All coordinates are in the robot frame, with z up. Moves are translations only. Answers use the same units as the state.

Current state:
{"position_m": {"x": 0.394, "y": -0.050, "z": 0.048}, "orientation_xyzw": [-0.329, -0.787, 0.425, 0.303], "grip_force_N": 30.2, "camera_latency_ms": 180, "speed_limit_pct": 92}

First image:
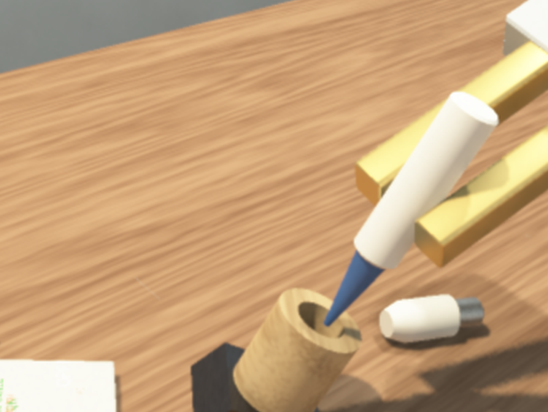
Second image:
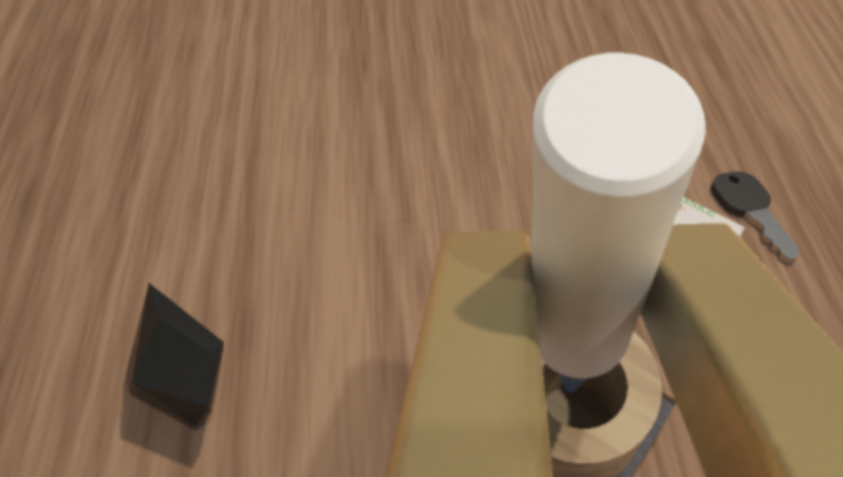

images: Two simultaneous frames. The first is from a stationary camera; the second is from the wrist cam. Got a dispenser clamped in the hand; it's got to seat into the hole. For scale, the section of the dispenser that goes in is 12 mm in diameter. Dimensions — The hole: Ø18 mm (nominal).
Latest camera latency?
180 ms
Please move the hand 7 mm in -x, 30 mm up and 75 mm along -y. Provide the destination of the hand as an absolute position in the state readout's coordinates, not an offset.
{"x": 0.387, "y": -0.125, "z": 0.078}
